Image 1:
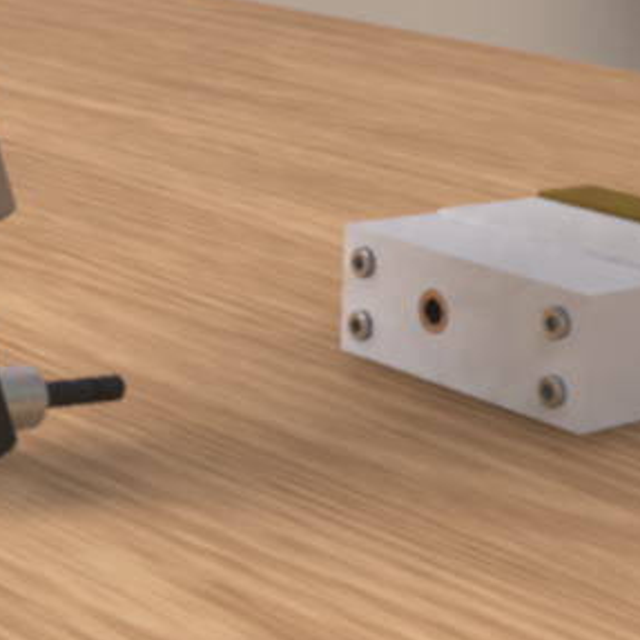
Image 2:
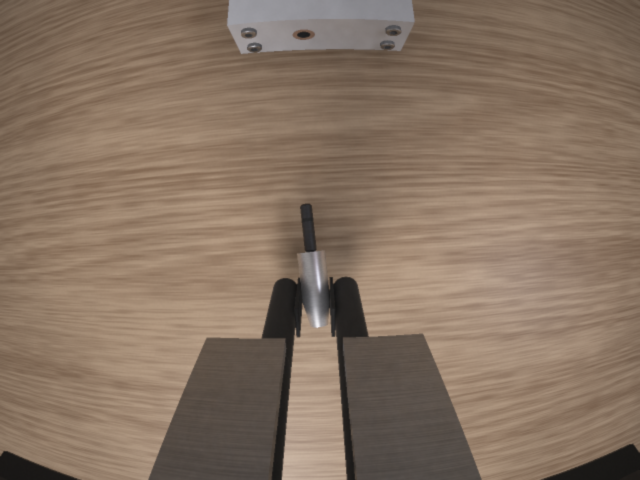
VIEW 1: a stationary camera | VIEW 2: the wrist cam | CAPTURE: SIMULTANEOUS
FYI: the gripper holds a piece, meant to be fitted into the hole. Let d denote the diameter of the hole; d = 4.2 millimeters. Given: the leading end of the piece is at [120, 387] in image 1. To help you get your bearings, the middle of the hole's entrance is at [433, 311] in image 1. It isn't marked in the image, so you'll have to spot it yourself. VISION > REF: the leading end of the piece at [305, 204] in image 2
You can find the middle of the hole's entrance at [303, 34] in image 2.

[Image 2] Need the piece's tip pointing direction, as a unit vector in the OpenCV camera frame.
[-0.11, -0.99, 0.02]
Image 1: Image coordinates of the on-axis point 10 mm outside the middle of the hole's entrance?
[380, 320]
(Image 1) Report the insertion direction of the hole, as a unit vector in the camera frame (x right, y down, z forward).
[0.67, -0.11, 0.73]
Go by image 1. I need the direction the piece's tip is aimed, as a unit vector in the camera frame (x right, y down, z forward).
[0.60, -0.04, 0.80]
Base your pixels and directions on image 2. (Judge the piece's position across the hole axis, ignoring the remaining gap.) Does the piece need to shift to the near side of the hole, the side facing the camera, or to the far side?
near
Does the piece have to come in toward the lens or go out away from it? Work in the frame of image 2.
in
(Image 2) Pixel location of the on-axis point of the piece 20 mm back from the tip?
[313, 272]
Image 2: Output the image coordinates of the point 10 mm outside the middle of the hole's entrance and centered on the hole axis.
[304, 62]
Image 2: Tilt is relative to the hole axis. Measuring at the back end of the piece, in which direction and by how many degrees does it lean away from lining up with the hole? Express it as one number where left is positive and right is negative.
-5°
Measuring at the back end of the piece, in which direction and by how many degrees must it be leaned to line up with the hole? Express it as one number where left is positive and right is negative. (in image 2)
+5°
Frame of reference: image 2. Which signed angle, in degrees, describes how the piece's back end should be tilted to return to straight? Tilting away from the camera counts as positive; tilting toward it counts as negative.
+5°
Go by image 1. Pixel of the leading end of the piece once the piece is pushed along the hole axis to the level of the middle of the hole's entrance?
[430, 333]
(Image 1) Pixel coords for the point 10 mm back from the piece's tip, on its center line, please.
[55, 394]
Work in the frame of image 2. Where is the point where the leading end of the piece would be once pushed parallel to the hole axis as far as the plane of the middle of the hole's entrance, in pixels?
[303, 39]
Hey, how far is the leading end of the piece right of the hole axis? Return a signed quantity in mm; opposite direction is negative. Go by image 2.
-0.2
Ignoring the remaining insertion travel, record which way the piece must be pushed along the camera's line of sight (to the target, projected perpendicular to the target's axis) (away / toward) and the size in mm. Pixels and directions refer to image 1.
Toward, 1.4 mm
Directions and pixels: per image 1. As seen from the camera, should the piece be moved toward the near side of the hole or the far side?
near
